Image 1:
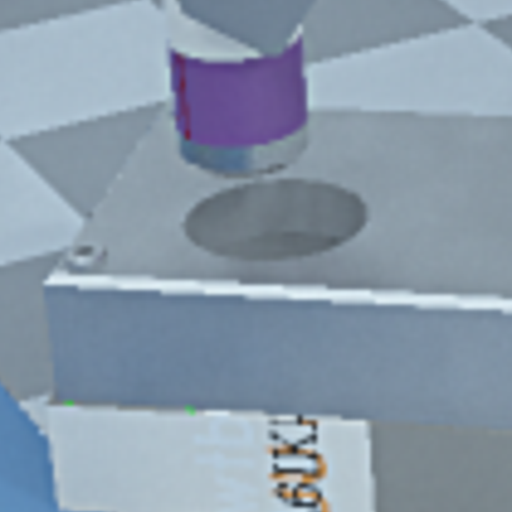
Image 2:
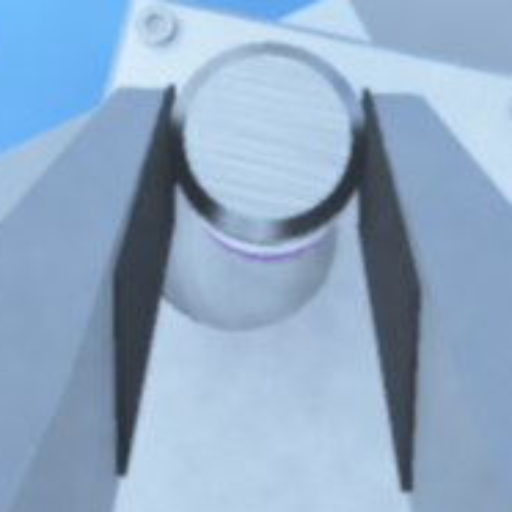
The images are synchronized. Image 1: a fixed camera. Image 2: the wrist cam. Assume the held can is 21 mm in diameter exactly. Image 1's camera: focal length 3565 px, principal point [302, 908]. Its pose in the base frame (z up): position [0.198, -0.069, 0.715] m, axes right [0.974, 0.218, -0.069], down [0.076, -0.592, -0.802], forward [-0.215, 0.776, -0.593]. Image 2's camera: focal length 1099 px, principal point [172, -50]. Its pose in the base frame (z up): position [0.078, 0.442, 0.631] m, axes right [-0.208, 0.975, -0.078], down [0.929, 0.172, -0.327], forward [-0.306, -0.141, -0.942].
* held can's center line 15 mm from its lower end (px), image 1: [237, 66]
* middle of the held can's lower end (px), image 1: [244, 155]
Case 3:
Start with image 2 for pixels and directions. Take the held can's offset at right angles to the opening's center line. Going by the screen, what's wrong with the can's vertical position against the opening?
It's high
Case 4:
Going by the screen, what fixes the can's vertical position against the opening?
Bring it lower
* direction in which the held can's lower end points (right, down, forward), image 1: [0.07, 0.80, 0.59]
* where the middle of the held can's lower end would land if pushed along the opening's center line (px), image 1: [249, 208]
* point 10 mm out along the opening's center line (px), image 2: [234, 216]
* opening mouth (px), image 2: [236, 223]
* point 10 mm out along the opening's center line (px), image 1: [271, 161]
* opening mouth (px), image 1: [276, 219]
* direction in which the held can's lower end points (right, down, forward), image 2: [0.08, 0.33, 0.94]
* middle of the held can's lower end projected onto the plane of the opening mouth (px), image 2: [266, 192]
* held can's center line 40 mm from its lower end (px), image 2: [267, 136]
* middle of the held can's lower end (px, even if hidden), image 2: [266, 184]
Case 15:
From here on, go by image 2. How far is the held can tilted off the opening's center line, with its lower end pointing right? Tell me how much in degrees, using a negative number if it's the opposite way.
0.0
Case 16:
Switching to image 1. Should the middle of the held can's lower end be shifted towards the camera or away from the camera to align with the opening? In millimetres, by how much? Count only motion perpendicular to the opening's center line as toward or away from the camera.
towards, 4.7 mm
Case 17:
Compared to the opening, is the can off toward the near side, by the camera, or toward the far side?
Toward the far side, 4.7 mm.
